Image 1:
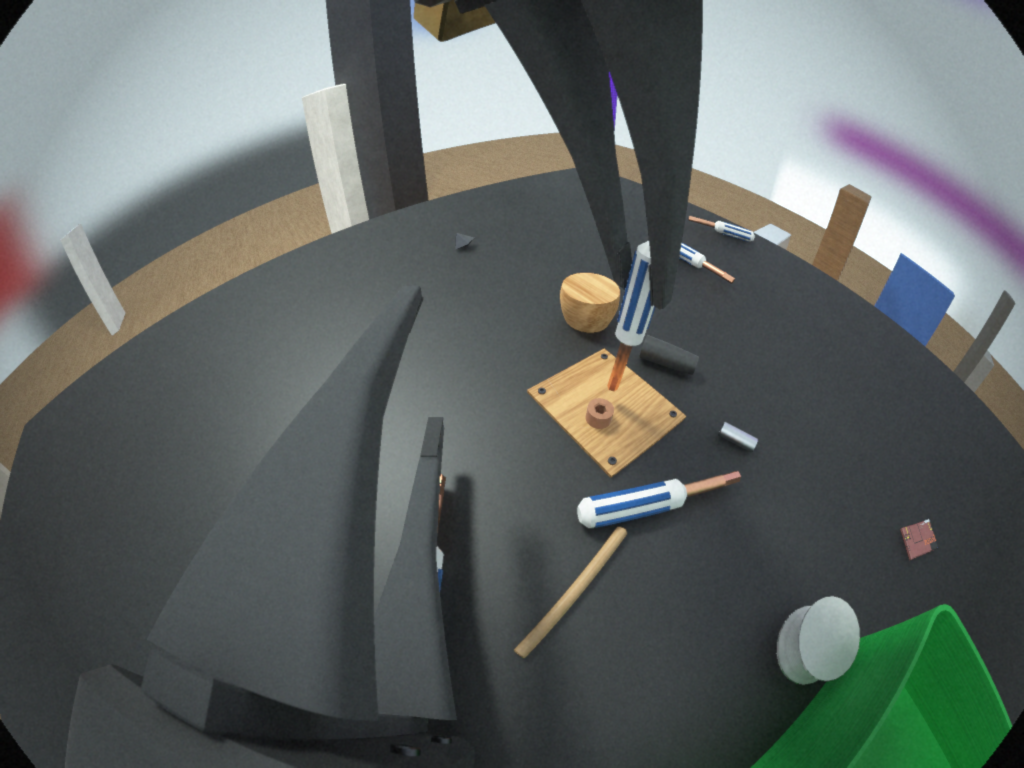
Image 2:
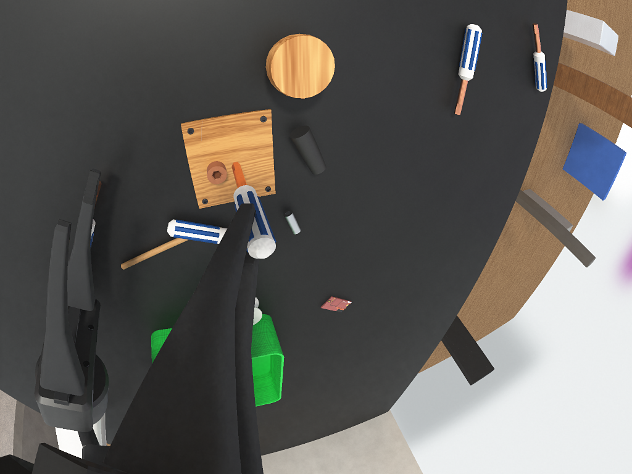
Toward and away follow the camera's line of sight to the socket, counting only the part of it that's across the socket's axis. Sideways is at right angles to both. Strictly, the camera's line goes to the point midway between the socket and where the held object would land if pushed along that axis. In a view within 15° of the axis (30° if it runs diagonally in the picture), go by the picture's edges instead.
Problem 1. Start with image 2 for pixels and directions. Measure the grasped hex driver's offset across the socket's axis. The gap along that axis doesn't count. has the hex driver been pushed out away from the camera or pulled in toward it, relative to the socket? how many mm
pulled in toward the camera, 5.1 mm
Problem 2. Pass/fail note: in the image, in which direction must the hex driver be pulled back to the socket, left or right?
Left
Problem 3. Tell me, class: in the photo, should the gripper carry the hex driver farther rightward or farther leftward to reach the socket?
It should carry it farther leftward.
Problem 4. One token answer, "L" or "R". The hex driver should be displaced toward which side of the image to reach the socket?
L
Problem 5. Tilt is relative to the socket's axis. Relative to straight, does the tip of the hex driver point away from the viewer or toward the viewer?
toward
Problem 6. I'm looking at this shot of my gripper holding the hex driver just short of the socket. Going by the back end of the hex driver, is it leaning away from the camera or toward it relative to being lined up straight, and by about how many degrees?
Away from the camera, 3°
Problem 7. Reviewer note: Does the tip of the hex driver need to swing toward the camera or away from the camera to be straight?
The tip needs to swing 3° away from the camera.
